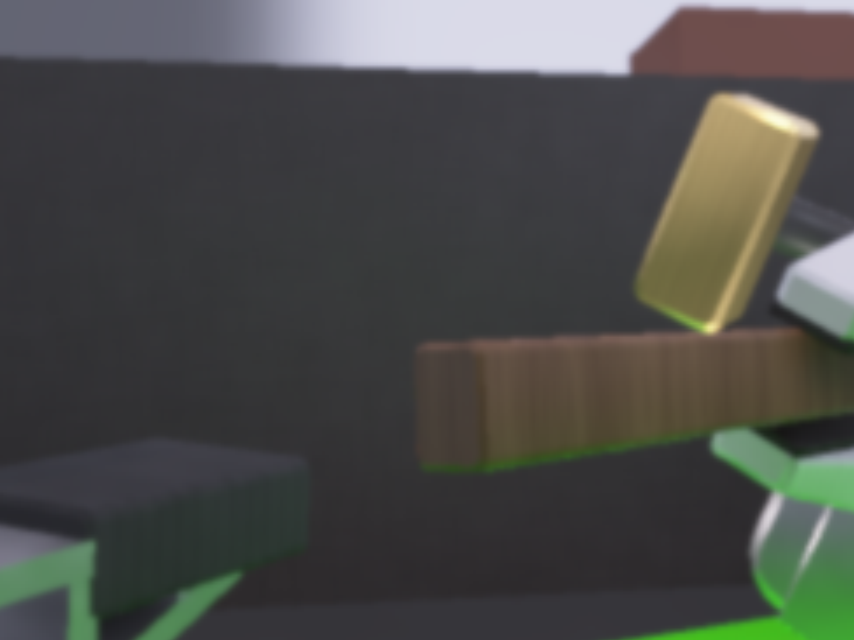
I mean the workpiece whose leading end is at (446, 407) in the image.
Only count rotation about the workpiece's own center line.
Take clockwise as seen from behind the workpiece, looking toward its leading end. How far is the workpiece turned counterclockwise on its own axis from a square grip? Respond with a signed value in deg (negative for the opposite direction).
-29
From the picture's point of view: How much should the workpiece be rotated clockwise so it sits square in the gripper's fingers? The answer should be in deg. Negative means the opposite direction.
+29
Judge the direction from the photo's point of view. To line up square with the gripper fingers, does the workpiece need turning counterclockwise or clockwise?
Clockwise
